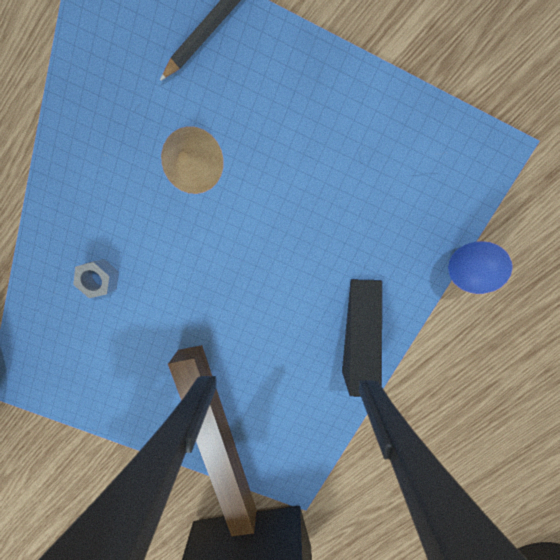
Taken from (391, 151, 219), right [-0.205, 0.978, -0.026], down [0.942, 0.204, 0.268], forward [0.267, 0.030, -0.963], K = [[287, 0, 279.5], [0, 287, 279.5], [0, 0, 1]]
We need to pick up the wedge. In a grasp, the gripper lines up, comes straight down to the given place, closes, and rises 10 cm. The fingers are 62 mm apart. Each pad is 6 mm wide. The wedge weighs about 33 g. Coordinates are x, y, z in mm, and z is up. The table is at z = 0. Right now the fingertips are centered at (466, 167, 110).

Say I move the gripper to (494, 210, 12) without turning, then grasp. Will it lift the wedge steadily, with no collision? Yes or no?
No

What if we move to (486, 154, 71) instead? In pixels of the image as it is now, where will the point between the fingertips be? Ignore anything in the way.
(258, 366)

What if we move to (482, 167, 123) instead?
(278, 436)
